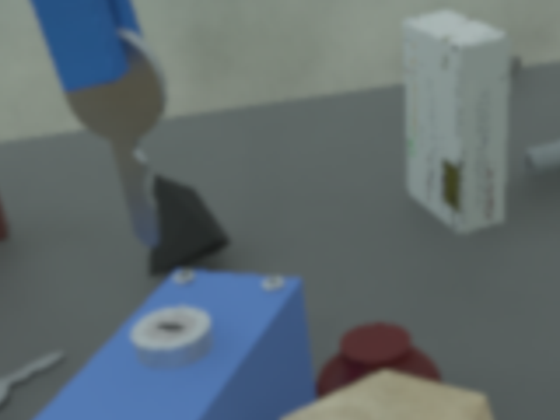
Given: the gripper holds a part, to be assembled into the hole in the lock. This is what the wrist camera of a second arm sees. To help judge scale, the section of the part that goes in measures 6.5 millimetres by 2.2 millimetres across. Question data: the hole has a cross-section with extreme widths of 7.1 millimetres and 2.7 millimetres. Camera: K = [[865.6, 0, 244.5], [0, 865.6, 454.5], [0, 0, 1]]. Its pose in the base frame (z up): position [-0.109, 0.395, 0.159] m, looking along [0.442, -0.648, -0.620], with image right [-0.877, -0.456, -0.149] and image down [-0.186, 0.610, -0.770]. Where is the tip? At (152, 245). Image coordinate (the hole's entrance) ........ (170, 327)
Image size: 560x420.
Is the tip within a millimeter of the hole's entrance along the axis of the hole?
no
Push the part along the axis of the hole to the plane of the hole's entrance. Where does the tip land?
(170, 319)
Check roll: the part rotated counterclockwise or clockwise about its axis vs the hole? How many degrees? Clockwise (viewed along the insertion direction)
Unclear from this view: probably between 30.0° clockwise and 26.0° counterclockwise. I'd look again from closer, or from another side.
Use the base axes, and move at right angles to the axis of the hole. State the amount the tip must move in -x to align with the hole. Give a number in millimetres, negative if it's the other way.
2
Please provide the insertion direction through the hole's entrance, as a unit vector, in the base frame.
[0.00, 0.00, -1.00]
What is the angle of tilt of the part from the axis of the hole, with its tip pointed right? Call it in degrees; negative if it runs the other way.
0.6
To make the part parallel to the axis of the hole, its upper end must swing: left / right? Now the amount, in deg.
right, 0.6°
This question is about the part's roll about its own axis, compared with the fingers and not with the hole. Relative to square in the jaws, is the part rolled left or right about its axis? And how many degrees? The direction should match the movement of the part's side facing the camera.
Can't tell exactly from this view: probably between 7.0° left and 49.0° right. I'd look again from closer, or from another side.
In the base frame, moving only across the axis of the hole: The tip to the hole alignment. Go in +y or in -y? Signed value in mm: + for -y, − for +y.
-3
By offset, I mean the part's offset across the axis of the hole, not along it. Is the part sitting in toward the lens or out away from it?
out
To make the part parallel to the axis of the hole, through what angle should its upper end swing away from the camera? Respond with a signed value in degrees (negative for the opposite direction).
3.7
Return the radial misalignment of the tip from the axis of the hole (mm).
4 mm
